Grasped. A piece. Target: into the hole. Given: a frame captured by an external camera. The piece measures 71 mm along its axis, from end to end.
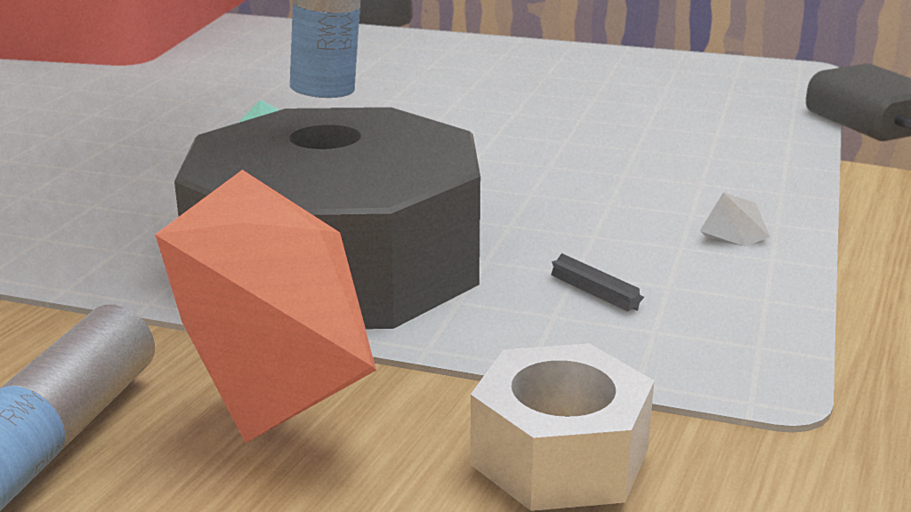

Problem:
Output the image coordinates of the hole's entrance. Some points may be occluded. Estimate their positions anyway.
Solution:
(325, 136)
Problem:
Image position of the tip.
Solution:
(322, 88)
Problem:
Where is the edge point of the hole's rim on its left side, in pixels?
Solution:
(289, 138)
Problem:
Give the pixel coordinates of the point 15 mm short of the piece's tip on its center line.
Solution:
(324, 43)
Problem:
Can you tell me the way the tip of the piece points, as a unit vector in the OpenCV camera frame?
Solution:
[-0.10, 0.90, 0.43]
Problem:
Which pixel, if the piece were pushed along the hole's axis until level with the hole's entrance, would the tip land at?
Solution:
(324, 135)
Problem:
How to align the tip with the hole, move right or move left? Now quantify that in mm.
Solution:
0 mm
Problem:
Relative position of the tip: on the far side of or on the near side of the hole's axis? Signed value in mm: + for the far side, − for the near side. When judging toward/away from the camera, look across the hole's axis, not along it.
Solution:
+1
